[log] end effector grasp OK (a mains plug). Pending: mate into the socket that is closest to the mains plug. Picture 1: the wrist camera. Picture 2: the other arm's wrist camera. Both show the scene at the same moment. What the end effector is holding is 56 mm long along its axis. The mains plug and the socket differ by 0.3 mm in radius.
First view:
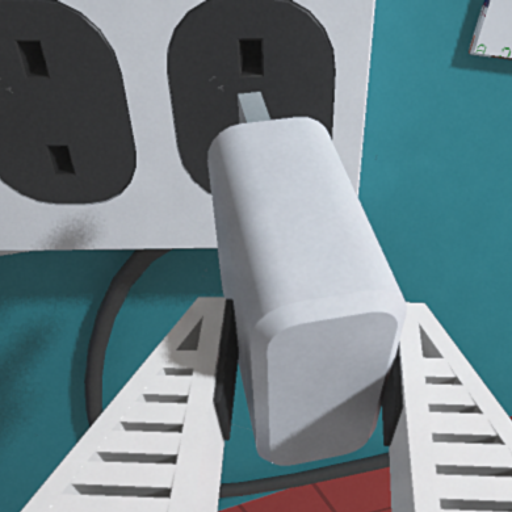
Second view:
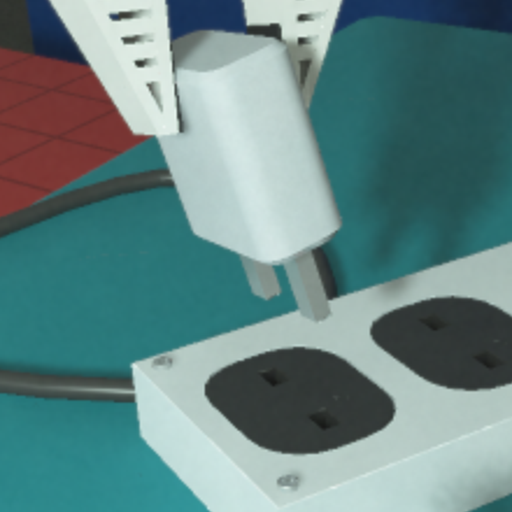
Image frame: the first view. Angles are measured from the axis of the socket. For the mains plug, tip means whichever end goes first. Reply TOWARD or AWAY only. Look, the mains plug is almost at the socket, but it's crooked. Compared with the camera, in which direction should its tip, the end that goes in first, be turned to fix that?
AWAY
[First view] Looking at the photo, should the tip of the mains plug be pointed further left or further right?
It should be pointed further right.
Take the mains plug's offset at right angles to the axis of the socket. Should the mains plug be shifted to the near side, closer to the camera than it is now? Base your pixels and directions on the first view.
Yes
